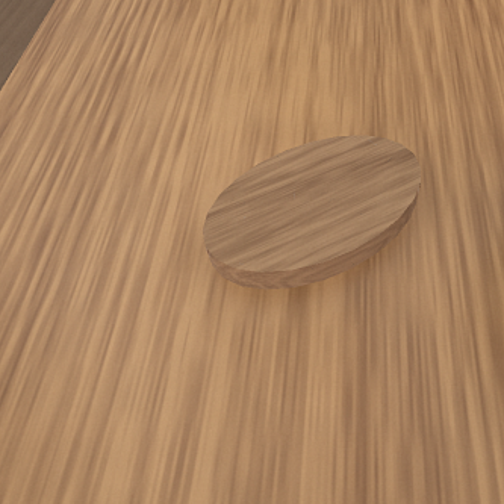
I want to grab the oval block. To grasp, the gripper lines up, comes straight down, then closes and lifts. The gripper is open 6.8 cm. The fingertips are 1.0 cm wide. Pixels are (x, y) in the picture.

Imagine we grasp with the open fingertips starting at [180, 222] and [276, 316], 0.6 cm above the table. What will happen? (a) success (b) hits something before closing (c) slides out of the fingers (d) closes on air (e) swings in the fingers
c
